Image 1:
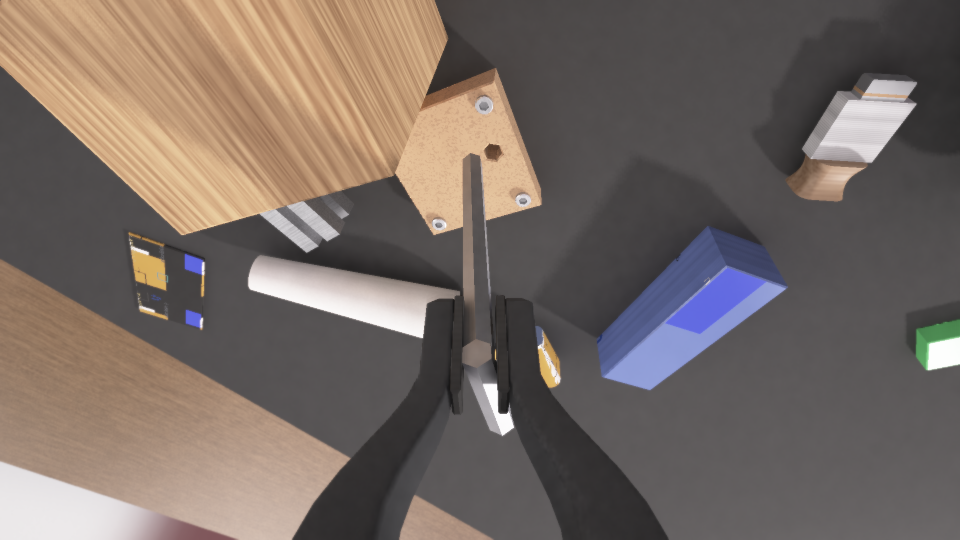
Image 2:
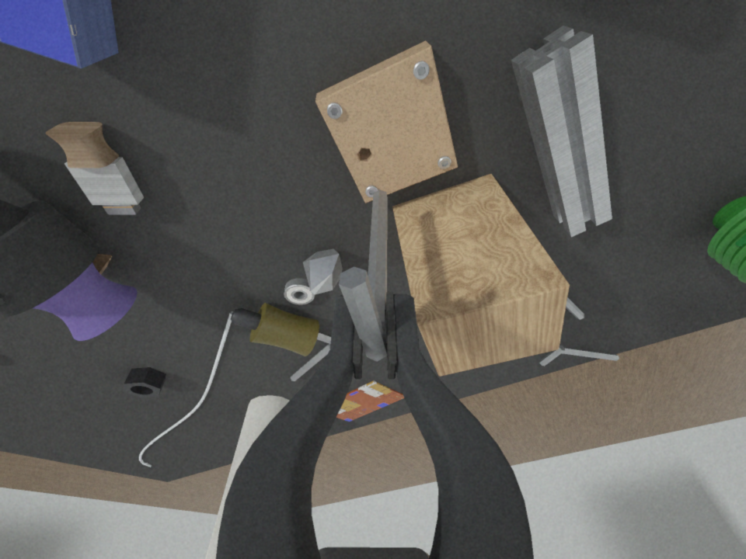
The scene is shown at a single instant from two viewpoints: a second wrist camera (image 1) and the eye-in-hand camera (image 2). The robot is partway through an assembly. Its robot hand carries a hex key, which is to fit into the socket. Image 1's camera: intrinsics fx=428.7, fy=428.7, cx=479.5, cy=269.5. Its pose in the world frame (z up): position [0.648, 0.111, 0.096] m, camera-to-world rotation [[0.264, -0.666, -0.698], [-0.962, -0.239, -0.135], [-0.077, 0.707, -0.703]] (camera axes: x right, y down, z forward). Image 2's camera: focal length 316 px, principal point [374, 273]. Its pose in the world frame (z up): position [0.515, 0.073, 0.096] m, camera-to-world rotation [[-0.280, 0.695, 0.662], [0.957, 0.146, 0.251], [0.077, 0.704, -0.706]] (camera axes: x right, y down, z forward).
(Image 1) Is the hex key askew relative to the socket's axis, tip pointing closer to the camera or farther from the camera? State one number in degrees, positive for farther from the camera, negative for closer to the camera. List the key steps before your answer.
Tip at [472, 161]
50 mm back along its center line: [476, 281]
If it were straight, that would be at [451, 281]
The difference has a component of 2.9 px closer to the camera
At about 3.11 px/mm, that's 2.9 / 3.11 = 0.9 mm
Its tail end leans asin(0.9 / 50) = 1° that way, so its tip points farther from the camera
Final answer: 1
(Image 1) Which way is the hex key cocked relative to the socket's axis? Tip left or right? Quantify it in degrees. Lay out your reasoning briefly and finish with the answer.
Tip at [472, 161]
50 mm back along its center line: [476, 281]
If it were straight, that would be at [451, 281]
The difference has a component of 24.6 px right
At about 4.57 px/mm, that's 24.6 / 4.57 = 5.4 mm
Its tail end leans asin(5.4 / 50) = 6° that way, so its tip points left
Final answer: Left, 6°
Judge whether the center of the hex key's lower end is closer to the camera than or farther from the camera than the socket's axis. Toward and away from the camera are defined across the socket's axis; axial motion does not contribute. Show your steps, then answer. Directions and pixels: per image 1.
Image 1: tip at [472, 161], socket at [492, 152]
Image 2: tip at [380, 195], socket at [365, 155]
Let g be the gap along the axis, d the offset away from image 1's camera, and s the offset to the right in image 1
s ≈ -6.1 mm
In image 1 it looks 3.1 mm out along the axis: 0.5 g + 0.87 d + 0.03 s = 3.1
In image 2 it looks 16.1 mm out along the axis: 0.42 g - 0.88 d - 0.21 s = 16.1
Solving: g = 19.6 mm, d = -7.5 mm
Final answer: Closer
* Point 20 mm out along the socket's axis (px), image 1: [489, 185]
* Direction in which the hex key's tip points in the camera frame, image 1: [-0.03, -0.70, 0.71]
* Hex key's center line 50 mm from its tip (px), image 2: [377, 284]
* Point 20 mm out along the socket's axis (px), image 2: [367, 177]
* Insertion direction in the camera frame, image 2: [-0.08, -0.70, 0.71]
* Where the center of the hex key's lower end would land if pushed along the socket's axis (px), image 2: [376, 172]
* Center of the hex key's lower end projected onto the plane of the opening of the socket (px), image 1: [477, 130]
